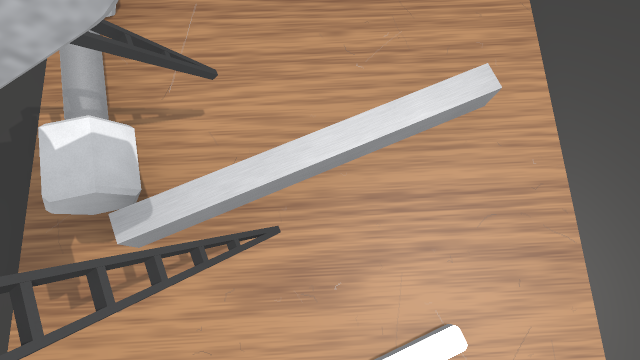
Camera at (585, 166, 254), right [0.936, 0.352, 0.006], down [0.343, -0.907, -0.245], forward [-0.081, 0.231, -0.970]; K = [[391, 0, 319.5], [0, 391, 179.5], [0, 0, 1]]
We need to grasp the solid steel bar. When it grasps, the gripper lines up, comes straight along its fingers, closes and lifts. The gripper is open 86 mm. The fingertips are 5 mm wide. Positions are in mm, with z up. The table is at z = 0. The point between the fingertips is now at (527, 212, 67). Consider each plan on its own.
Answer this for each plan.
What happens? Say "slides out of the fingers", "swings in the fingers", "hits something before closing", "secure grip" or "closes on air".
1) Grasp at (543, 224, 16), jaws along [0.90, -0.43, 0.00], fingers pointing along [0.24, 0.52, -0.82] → swings in the fingers
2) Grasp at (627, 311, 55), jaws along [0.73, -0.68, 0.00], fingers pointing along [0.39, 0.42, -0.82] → closes on air
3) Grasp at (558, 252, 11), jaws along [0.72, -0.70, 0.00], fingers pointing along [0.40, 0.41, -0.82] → secure grip
